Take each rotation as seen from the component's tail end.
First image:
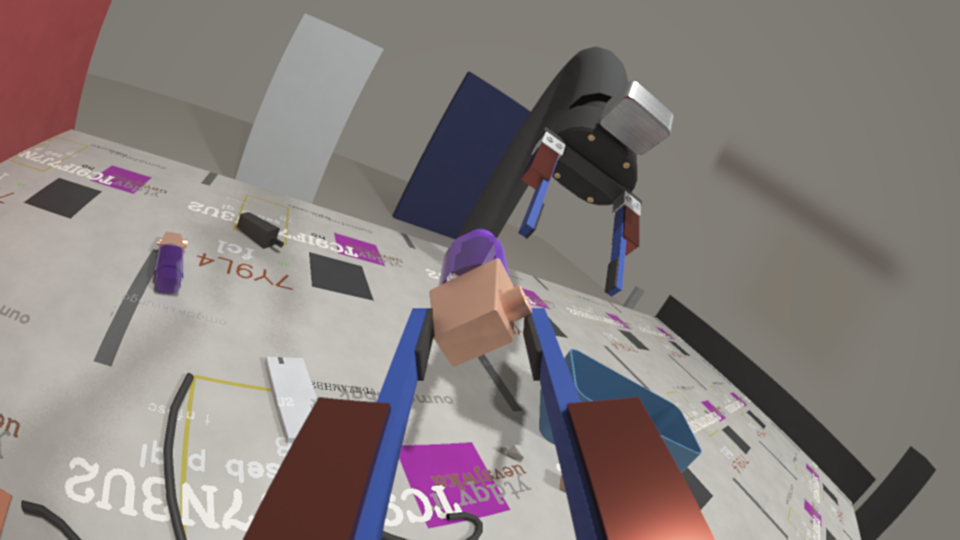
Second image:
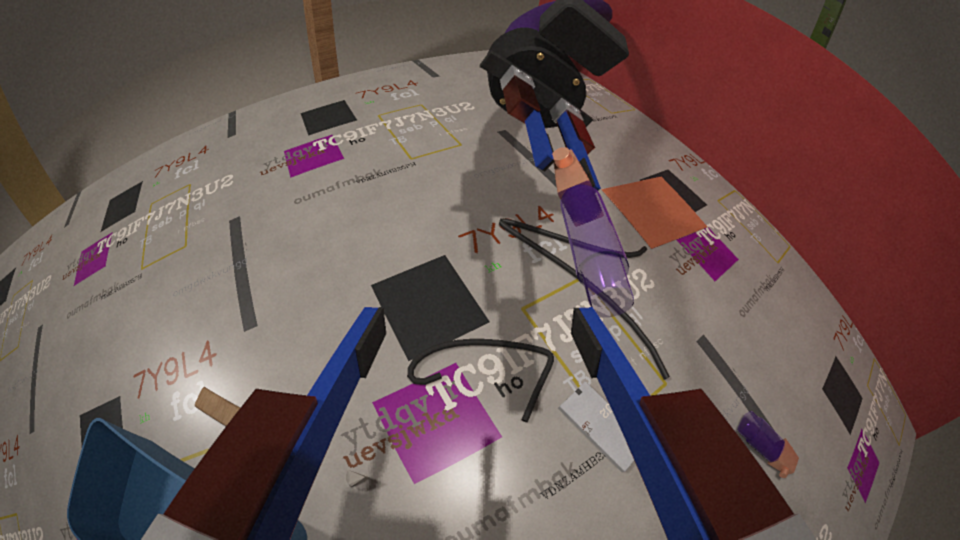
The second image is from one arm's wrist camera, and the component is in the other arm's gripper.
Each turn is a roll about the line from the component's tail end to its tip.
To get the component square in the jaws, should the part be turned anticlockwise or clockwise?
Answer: clockwise

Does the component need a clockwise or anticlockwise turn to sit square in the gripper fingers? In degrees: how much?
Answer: clockwise, 27°
